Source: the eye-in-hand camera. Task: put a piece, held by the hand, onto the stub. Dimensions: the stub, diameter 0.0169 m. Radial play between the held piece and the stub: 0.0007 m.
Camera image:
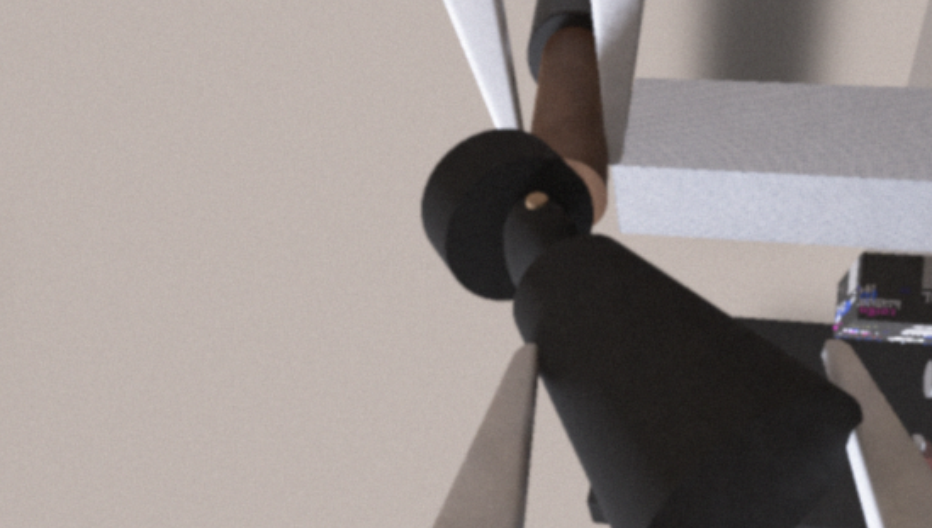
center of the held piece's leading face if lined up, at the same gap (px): (560, 244)
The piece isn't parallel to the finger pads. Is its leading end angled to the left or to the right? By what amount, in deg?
left, 31°
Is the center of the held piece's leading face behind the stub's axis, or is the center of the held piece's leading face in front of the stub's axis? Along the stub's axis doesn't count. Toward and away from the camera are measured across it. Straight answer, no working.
in front
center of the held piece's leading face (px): (496, 202)
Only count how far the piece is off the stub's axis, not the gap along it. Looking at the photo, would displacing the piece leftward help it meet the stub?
No
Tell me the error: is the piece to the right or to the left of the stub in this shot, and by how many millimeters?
To the left, 12 millimeters
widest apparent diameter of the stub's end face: 88 px
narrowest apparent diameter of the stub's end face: 74 px
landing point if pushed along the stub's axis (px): (505, 156)
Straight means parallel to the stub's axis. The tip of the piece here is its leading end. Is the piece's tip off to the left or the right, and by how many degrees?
The left, 30°
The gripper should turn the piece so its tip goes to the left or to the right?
So the tip goes to the right.
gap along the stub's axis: 15 mm
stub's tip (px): (564, 198)
